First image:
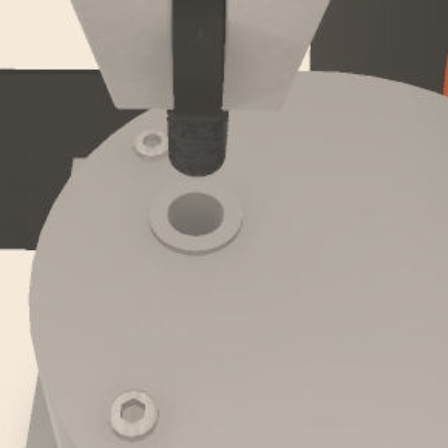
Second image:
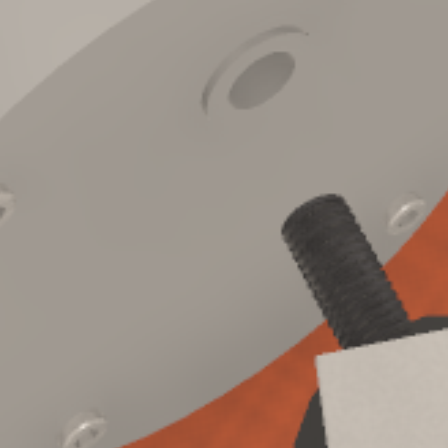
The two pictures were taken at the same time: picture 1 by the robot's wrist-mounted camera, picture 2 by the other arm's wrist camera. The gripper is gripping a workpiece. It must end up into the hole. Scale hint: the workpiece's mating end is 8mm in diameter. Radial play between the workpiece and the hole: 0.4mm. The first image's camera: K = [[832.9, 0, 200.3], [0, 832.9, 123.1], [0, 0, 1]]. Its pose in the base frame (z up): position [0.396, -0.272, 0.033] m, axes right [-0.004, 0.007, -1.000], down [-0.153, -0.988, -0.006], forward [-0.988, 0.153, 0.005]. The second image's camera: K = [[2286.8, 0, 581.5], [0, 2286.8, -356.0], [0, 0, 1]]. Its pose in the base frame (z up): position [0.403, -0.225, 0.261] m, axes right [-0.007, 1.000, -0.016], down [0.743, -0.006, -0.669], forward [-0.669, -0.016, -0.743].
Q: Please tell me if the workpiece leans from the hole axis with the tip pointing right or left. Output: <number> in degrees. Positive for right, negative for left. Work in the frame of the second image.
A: 8
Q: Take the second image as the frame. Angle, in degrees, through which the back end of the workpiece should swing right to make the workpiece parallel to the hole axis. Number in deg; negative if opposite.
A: 8
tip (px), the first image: [197, 155]
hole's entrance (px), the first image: [195, 213]
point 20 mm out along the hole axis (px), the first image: [195, 119]
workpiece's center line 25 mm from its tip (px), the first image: [199, 23]
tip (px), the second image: [312, 216]
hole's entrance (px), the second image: [261, 80]
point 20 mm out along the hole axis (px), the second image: [359, 206]
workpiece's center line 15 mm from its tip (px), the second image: [373, 329]
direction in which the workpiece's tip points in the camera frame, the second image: [-0.49, -0.65, 0.58]
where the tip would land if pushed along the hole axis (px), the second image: [227, 104]
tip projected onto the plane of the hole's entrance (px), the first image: [197, 237]
